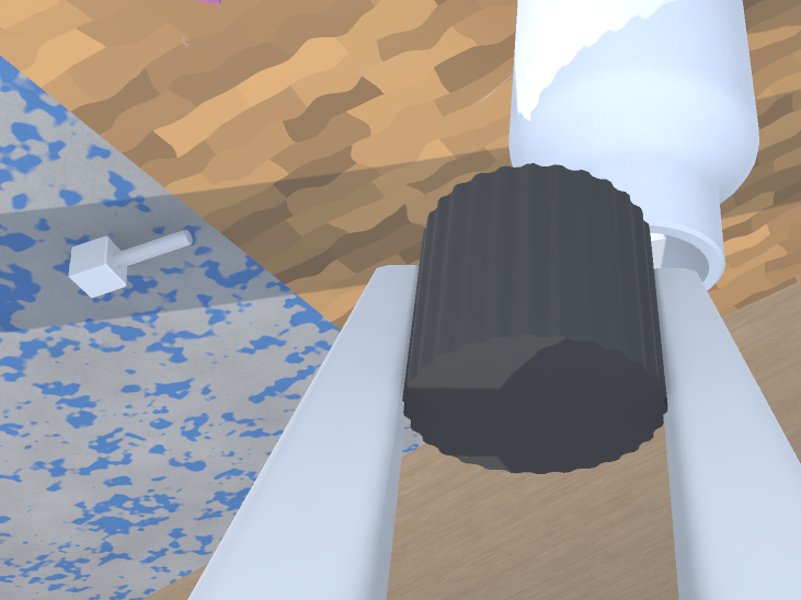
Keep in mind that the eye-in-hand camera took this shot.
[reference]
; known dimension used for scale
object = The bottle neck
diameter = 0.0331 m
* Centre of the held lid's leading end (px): [536, 245]
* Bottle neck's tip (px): [635, 271]
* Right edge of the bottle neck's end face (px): [721, 271]
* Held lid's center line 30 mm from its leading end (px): [535, 402]
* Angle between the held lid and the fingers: 0°
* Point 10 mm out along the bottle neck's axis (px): [637, 318]
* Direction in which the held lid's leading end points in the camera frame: [0.01, -0.74, 0.67]
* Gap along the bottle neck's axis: 0.0072 m
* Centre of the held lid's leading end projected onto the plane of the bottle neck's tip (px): [538, 210]
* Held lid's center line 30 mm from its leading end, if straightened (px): [529, 417]
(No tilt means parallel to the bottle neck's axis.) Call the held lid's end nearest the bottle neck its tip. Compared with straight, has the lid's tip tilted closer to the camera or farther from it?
Farther from the camera.
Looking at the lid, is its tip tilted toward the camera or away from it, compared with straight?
away
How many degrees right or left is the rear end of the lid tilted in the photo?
2° right.
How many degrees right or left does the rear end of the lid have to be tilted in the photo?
2° left.
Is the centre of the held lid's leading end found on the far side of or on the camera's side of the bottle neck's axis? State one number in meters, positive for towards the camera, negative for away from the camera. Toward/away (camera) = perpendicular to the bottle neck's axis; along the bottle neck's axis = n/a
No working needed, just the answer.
0.0204
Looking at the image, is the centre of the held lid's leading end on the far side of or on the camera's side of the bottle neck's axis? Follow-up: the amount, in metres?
Camera's side, 0.0204 m
